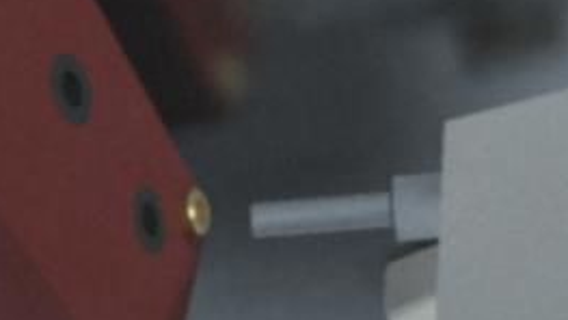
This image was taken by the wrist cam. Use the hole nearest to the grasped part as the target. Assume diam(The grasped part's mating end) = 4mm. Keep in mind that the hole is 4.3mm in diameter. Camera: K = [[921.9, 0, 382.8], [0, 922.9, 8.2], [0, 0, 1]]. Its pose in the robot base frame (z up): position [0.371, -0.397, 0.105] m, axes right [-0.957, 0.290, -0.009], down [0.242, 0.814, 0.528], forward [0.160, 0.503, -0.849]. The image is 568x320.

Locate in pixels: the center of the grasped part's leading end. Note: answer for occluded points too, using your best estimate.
[250, 220]
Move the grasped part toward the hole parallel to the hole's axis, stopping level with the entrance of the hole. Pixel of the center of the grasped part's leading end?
[164, 239]
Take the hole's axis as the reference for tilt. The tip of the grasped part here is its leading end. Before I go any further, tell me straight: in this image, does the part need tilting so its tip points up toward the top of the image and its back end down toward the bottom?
No
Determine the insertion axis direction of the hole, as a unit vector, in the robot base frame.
[1.00, 0.00, 0.00]
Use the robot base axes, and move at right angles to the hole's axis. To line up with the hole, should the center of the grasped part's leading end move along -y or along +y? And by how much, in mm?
-y, 4.2 mm
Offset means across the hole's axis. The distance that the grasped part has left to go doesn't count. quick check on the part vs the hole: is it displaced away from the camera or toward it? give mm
away from the camera, 3.2 mm
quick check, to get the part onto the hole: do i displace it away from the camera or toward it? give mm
toward the camera, 3.2 mm
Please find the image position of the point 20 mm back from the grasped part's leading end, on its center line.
[412, 207]
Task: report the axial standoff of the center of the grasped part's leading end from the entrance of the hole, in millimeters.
11.4 mm
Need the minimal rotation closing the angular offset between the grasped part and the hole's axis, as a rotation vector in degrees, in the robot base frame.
[0, 0, 10]
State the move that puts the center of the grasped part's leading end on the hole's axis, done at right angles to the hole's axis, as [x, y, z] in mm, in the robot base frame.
[0.0, -4.2, 0.6]
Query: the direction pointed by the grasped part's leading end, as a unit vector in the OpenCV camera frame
[-0.99, 0.10, 0.08]
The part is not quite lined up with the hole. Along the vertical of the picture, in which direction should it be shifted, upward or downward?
Upward
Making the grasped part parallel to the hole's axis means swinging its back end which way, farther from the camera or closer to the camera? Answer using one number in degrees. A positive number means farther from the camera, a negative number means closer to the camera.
-6
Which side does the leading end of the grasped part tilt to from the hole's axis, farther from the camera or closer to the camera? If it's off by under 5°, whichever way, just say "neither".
Closer
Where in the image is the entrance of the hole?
[149, 219]
